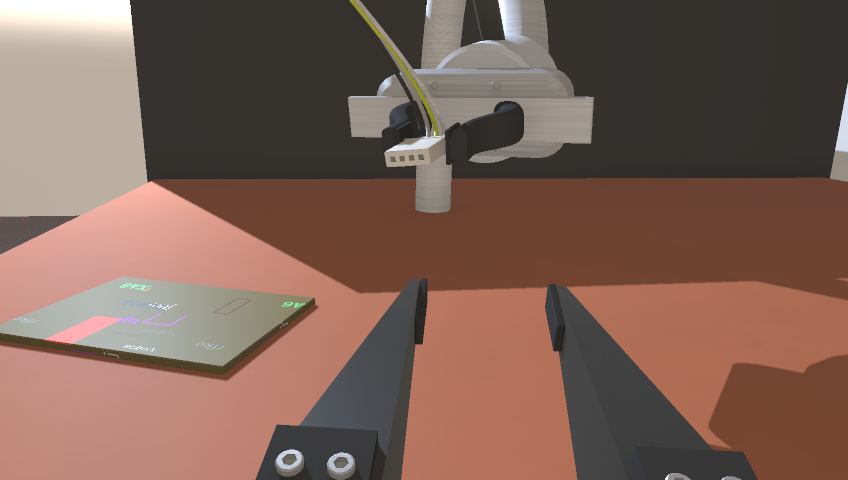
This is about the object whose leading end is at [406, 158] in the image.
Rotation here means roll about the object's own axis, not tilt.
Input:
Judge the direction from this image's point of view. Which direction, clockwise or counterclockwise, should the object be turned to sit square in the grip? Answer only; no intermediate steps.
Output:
clockwise
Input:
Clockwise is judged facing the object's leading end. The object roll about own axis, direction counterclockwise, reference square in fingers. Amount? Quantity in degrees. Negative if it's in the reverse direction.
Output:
6
